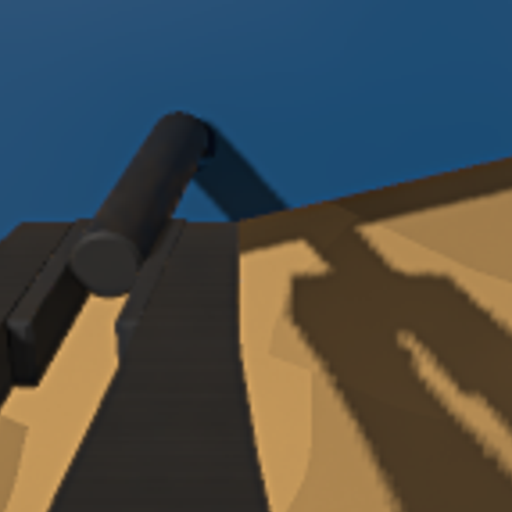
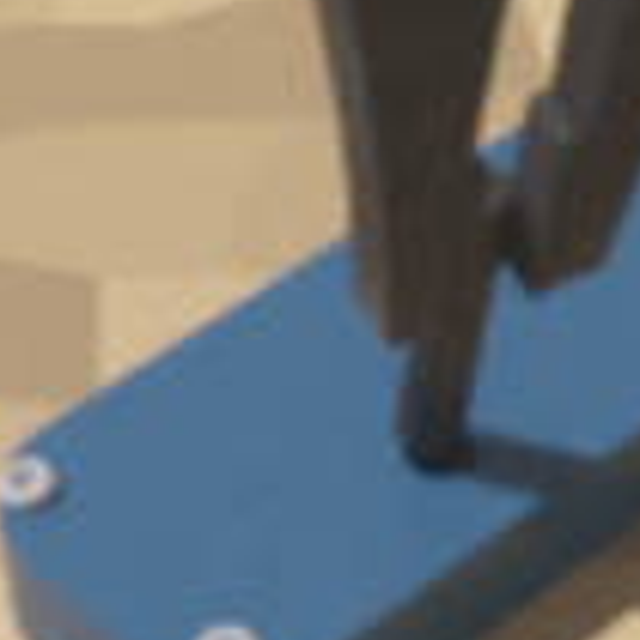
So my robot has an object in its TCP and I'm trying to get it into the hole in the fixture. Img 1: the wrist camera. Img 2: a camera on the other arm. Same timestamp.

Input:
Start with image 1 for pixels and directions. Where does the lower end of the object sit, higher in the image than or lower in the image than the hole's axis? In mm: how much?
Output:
1.3 mm higher

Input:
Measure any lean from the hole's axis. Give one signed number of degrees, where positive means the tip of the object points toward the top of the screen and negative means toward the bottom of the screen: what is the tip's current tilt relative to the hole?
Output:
10.1

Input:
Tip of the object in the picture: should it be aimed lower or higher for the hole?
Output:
lower

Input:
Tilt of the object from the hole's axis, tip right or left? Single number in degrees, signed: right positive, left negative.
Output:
-1.6
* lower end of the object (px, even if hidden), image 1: (180, 136)
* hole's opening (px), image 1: (188, 144)
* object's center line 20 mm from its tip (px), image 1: (143, 202)
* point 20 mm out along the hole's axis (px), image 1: (145, 177)
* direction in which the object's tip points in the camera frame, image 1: [0.00, -0.28, 0.96]
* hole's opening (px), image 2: (439, 452)
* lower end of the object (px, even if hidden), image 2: (428, 431)
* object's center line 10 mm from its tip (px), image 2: (440, 366)
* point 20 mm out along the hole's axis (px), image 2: (440, 296)
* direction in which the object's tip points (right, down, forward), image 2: [-0.14, 0.55, 0.82]
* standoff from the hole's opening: 1.9 mm
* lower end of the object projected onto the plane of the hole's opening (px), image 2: (428, 445)
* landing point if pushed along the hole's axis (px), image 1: (184, 134)
